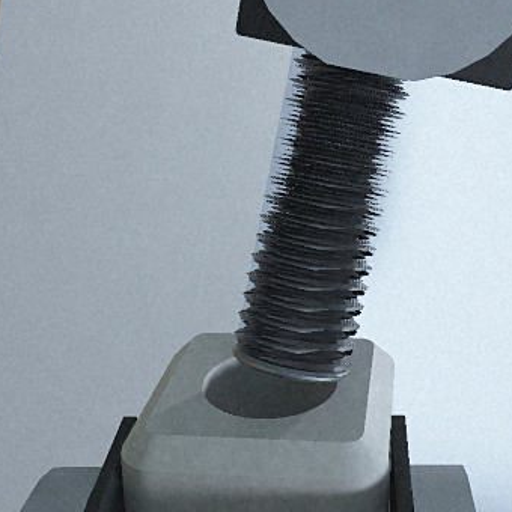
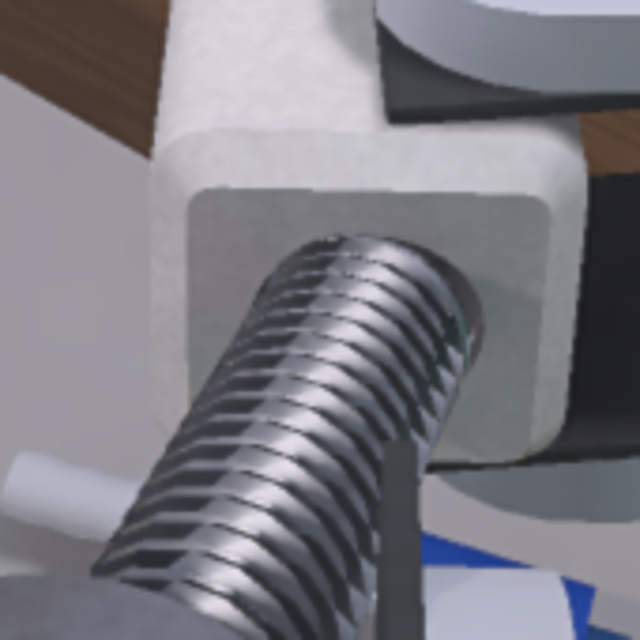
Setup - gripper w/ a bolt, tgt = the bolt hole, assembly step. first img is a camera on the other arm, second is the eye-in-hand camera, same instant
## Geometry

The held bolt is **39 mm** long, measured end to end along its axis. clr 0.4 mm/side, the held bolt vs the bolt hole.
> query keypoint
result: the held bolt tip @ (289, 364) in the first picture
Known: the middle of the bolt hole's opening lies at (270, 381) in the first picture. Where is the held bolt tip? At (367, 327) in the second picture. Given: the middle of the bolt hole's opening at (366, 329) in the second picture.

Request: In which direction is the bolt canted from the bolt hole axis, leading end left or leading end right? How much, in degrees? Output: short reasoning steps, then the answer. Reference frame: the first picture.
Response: Leading end at (289, 364)
20 mm back along its center line: (342, 122)
If it were straight, that would be at (286, 123)
The difference has a component of 58.3 px right
At about 12.86 px/mm, that's 58.3 / 12.86 = 4.5 mm
Its rear end leans asin(4.5 / 20) = 13° that way, so its leading end points left
So: 13° left

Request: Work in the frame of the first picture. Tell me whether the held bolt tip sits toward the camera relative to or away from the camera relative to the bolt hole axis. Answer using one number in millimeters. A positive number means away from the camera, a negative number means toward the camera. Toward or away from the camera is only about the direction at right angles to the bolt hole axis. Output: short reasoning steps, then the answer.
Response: The first picture: leading end at (289, 364), bolt hole at (270, 381)
The second picture: leading end at (367, 327), bolt hole at (366, 329)
Let g be the gap along the axis, d the offset away from the first picture's camera, and s the offset to the right in the first picture
s ≈ 1.6 mm
In the first picture it looks 1.3 mm out along the axis: 0.87 g + 0.49 d - 0.01 s = 1.3
In the second picture it looks 0.0 mm across the axis (right is positive): -0.99 d - 0.13 s = 0.0
Solving: g = 1.6 mm, d = -0.2 mm
So: -0.2

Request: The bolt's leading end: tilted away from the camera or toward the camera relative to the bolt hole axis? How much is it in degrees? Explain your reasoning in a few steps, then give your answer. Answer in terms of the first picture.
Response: If it were straight, the bolt would be seen about 61° from end-on
It's seen about 76° from end-on
Its rear end leans 76 - 61 = 15° away from the camera, so its leading end points toward the camera
So: 15° toward

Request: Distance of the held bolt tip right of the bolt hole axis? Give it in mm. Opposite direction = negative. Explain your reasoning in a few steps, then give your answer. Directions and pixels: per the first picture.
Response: Leading end at (289, 364), bolt hole at (270, 381)
Gap along the axis ≈ 1.6 mm
Pushed straight in, it lands at (290, 382)
Its miss has a component of 19.5 px right
Scale that way ≈ 12.4 px/mm
Offset = 19.5 / 12.4 = 1.6 mm
So: 1.6

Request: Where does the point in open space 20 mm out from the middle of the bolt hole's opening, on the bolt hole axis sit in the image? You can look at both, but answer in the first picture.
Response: (265, 143)

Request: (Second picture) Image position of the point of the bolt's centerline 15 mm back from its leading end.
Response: (264, 528)

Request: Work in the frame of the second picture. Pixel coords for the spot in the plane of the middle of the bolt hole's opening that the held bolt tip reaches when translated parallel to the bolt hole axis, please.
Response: (366, 302)
